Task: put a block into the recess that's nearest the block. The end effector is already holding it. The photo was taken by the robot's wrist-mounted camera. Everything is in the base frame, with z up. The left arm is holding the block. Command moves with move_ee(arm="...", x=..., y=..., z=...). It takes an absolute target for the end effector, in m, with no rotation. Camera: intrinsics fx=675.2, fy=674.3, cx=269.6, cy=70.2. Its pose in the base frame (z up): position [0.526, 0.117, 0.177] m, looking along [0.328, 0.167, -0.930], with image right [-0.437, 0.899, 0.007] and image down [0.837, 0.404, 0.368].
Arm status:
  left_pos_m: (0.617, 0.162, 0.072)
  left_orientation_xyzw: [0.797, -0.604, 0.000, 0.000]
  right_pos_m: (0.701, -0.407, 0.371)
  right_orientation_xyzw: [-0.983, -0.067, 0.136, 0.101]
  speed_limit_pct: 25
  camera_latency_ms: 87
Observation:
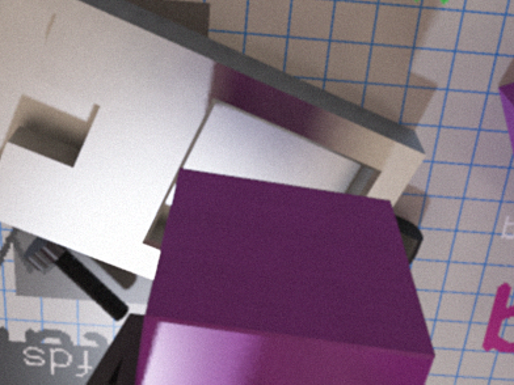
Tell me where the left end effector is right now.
(0.617, 0.162, 0.072)
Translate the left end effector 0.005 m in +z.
move_ee(arm="left", x=0.617, y=0.162, z=0.077)
